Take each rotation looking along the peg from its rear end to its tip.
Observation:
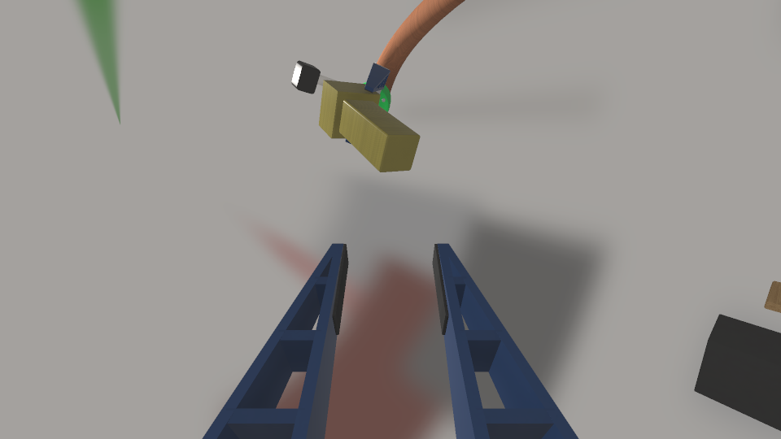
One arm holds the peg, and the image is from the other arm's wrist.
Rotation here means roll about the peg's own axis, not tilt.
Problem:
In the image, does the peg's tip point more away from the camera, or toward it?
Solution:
Toward
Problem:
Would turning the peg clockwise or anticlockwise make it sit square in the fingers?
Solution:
Anticlockwise
